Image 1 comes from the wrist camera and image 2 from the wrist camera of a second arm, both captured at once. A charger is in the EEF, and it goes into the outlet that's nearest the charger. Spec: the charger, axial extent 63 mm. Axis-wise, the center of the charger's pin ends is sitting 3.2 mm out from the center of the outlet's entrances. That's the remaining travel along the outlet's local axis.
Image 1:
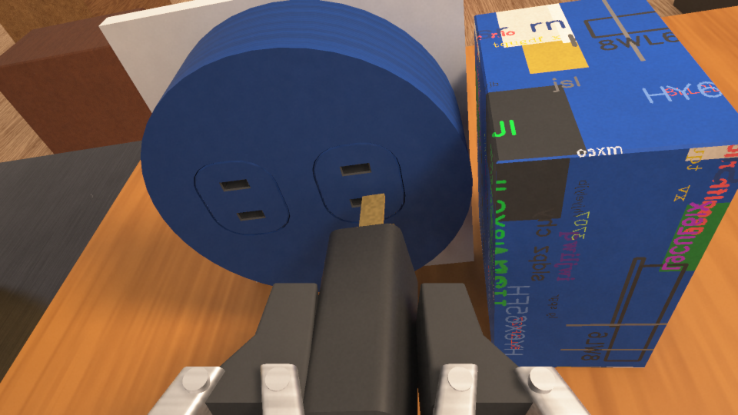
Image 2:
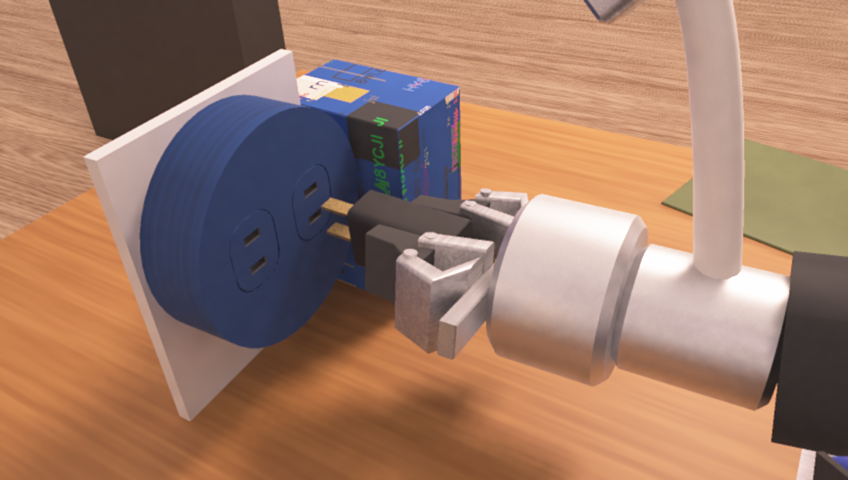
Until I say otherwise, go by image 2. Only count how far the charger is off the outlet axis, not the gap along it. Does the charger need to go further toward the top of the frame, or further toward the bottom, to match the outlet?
Further toward the top
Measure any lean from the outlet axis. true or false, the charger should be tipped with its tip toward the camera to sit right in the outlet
true
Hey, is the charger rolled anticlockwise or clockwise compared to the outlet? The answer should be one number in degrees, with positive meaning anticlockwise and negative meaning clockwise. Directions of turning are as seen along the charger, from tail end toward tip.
+4
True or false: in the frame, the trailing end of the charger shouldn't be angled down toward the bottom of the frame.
True
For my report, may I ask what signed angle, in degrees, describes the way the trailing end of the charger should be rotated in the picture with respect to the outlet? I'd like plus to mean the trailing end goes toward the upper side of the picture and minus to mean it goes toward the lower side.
+2°
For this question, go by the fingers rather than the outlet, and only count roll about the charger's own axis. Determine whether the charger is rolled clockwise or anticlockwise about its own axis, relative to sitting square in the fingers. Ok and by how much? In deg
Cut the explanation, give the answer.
15° anticlockwise
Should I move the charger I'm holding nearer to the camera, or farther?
I should move it nearer.
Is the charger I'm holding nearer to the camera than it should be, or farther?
It's farther than it should be.
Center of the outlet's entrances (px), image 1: (360, 186)
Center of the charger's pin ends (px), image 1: (379, 211)
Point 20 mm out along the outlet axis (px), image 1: (357, 239)
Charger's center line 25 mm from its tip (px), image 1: (373, 282)
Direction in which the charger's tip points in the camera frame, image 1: [0.07, -0.72, 0.69]
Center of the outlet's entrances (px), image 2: (313, 203)
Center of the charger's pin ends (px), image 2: (328, 215)
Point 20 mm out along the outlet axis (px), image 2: (354, 214)
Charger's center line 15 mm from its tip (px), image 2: (357, 225)
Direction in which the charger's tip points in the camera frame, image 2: [-0.85, -0.28, 0.45]
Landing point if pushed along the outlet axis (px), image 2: (321, 213)
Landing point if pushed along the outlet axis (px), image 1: (379, 203)
